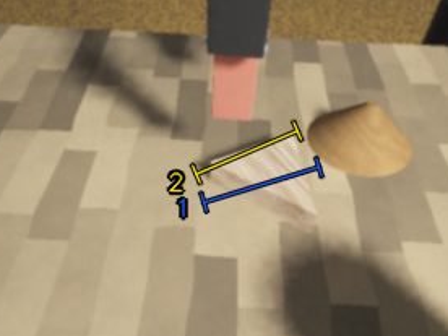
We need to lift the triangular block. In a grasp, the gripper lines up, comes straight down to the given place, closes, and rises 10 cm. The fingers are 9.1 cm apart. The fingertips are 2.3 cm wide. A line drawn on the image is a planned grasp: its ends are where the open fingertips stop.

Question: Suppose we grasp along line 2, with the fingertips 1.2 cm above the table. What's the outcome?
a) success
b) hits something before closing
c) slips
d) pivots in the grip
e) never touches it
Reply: a
